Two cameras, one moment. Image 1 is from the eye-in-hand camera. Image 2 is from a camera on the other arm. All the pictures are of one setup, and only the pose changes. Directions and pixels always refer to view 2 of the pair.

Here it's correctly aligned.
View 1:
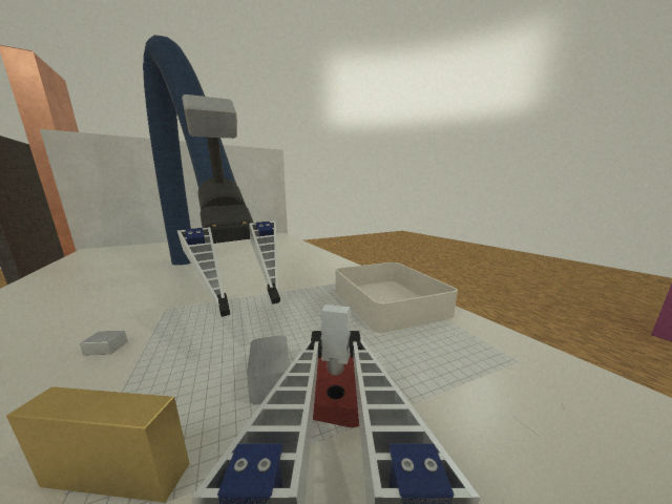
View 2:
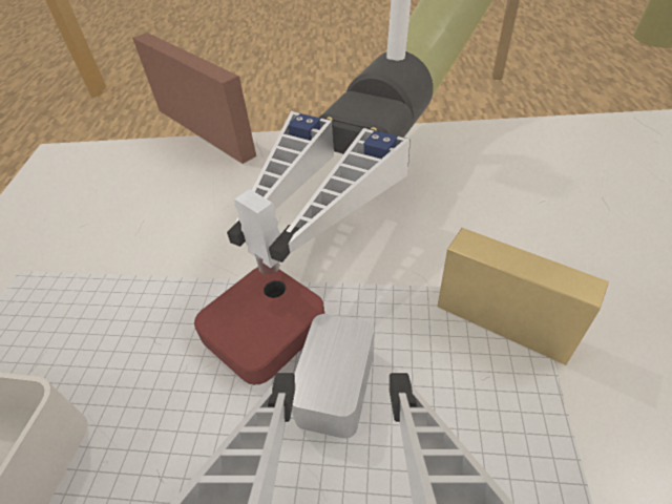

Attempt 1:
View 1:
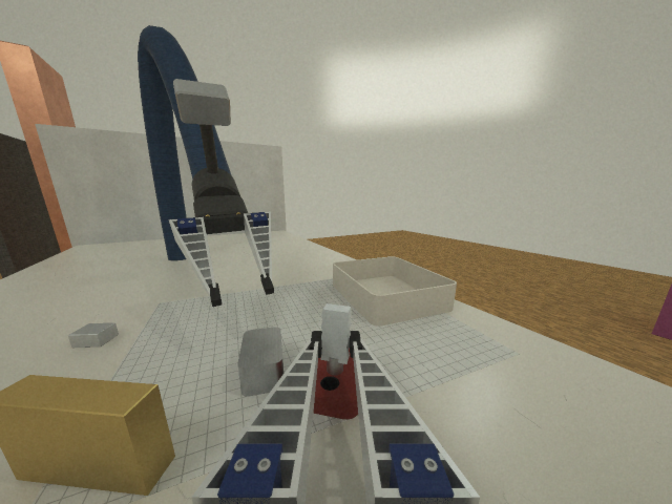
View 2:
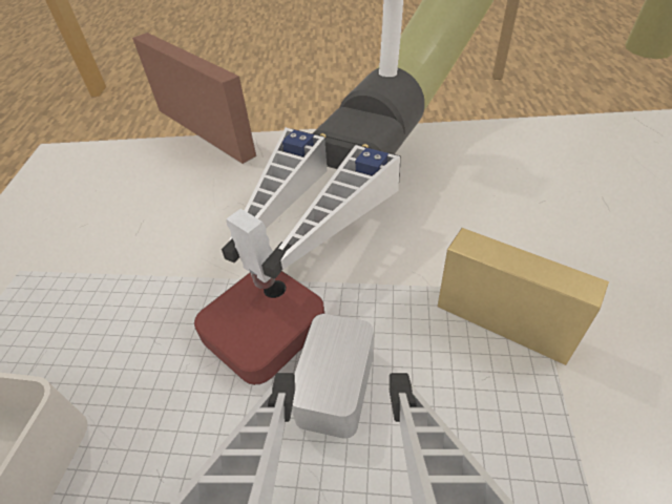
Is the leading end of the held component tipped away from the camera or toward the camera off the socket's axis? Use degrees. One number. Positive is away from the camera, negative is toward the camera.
0
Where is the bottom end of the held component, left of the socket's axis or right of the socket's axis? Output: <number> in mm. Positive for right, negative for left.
-4.8
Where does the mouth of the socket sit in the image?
[274, 289]
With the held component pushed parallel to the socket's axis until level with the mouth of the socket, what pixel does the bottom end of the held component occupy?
[267, 290]
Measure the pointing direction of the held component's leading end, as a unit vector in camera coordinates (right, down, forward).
[0.09, 0.68, 0.73]
